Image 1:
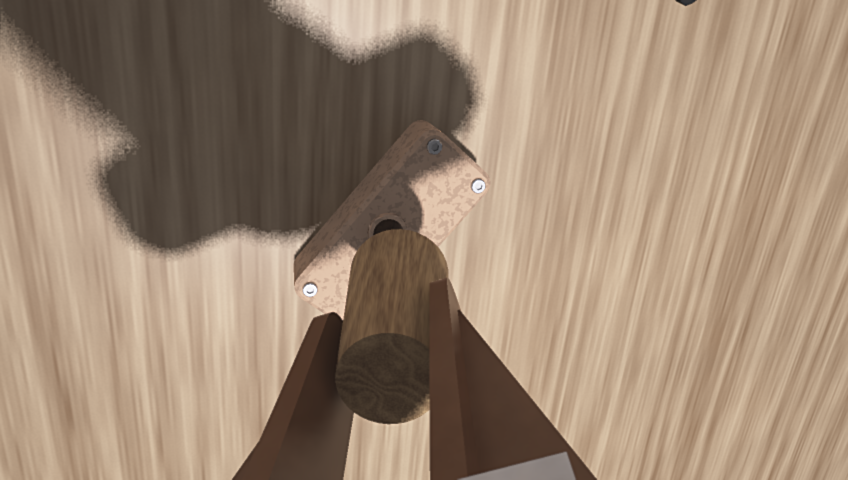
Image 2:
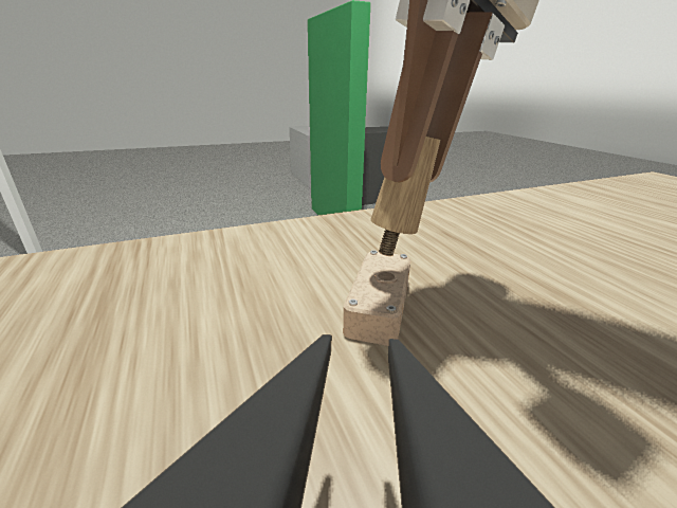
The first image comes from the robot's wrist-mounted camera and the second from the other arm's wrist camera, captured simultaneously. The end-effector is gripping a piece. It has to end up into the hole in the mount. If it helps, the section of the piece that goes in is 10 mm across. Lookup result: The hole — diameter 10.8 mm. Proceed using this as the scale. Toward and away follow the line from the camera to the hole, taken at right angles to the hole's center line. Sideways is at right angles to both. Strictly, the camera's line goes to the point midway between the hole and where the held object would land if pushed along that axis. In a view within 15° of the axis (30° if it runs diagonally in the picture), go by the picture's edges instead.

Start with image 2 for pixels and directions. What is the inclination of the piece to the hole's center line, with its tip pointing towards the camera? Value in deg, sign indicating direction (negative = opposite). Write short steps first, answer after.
If it were straight, the piece would be seen about 64° from end-on
It's seen about 71° from end-on
Its rear end leans 71 - 64 = 7° further from the camera, so its tip points nearer to the camera
So: 7

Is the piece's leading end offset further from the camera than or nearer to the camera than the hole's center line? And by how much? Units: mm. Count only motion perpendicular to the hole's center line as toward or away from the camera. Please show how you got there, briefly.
Image 2: tip at [385, 253], hole at [386, 276]
Image 1: tip at [401, 251], hole at [388, 233]
Let g be the gap along the axis, d the offset away from image 2's camera, and s the offset to the right in image 2
s ≈ -1.5 mm
In image 2 it looks 14.1 mm out along the axis: 0.86 g + 0.5 d = 14.1
In image 1 it looks 1.4 mm across the axis (right is positive): -0.86 d - 0.51 s = 1.4
Solving: g = 16.8 mm, d = -0.7 mm
So: nearer, 0.7 mm

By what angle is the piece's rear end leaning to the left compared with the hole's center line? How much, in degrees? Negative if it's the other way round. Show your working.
Tip at [385, 253]
30 mm back along its center line: [399, 207]
If it were straight, that would be at [389, 207]
The difference has a component of 9.5 px to the right
At about 1.72 px/mm, that's 9.5 / 1.72 = 5.5 mm
Its rear end leans asin(5.5 / 30) = 11° that way, so its tip points to the left
So: -11
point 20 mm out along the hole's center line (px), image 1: [398, 255]
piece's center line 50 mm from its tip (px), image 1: [394, 328]
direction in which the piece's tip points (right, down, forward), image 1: [0.00, -0.36, 0.93]
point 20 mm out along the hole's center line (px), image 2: [388, 248]
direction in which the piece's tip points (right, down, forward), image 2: [-0.22, 0.91, 0.36]
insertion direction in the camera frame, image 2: [-0.01, 0.89, 0.45]
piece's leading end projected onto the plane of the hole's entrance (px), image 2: [383, 276]
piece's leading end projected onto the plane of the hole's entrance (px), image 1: [392, 233]

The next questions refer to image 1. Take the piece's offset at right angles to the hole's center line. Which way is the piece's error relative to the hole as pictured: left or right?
Right

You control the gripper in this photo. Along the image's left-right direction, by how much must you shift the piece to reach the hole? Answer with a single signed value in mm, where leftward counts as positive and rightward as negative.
+1.4 mm
